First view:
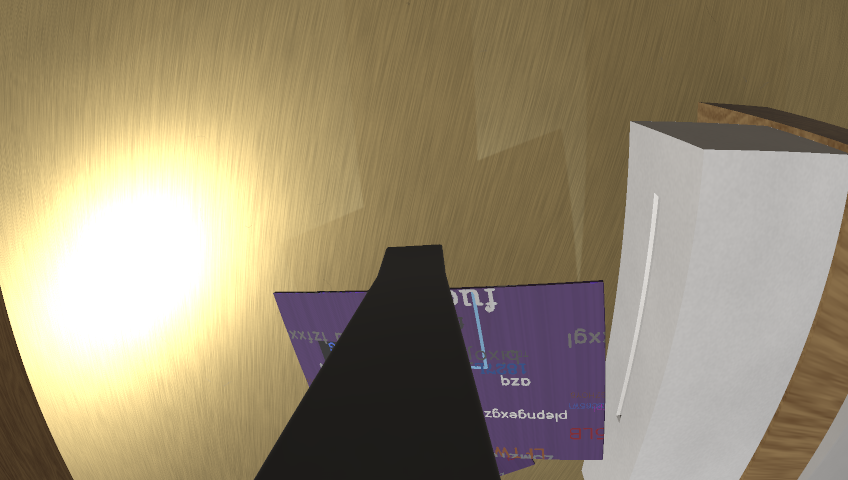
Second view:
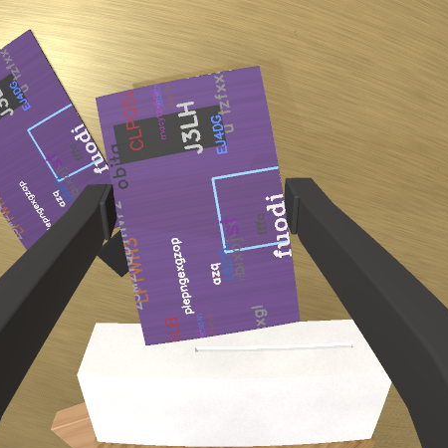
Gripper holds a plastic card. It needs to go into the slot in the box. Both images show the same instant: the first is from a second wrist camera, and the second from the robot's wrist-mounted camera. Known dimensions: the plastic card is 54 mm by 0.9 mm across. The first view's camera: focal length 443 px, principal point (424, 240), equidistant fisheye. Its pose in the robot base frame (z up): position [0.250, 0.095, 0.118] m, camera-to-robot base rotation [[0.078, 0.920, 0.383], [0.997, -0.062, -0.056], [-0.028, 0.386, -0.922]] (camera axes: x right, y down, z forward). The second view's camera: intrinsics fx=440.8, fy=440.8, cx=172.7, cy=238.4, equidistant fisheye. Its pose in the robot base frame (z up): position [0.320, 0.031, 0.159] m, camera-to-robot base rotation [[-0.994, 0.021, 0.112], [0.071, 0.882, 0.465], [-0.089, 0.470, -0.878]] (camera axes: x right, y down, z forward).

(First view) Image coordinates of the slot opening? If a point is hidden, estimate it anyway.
(639, 324)
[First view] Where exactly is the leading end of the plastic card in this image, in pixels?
(605, 383)
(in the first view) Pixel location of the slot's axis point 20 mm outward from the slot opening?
(547, 334)
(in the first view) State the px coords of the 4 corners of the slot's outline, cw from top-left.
(655, 201), (658, 204), (619, 416), (618, 412)
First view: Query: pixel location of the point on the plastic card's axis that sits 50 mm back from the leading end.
(410, 380)
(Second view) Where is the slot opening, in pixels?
(276, 348)
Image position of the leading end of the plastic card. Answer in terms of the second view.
(222, 334)
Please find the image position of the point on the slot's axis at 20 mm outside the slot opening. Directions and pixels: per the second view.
(280, 301)
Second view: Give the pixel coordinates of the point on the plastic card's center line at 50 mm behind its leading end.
(197, 189)
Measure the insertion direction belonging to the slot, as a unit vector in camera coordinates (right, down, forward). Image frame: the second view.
[0.07, 0.88, 0.47]
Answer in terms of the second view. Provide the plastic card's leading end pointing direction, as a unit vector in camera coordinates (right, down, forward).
[0.18, 0.97, 0.15]
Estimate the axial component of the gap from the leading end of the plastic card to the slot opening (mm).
3.7 mm
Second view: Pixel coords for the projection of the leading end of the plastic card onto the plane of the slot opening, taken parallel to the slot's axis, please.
(222, 342)
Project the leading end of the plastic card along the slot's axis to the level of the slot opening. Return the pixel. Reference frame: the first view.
(620, 381)
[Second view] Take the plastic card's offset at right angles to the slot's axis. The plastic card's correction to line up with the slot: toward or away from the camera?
Toward
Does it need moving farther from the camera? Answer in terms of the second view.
No.
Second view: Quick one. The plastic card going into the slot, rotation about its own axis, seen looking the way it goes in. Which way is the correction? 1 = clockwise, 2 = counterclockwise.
1
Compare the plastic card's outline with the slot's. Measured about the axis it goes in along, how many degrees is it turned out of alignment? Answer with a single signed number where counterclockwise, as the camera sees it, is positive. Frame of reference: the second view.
+3 degrees
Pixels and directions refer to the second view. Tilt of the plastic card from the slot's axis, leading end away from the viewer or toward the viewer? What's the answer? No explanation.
toward
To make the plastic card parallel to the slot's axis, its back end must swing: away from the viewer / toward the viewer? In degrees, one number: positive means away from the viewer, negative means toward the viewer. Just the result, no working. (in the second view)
-17
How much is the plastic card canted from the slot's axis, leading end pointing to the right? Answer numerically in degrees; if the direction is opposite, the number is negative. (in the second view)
+10
